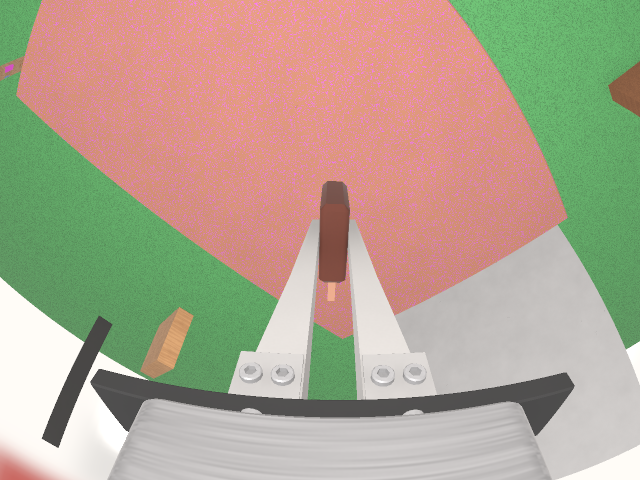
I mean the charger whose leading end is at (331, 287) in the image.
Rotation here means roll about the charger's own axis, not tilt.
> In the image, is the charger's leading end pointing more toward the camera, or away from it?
Away
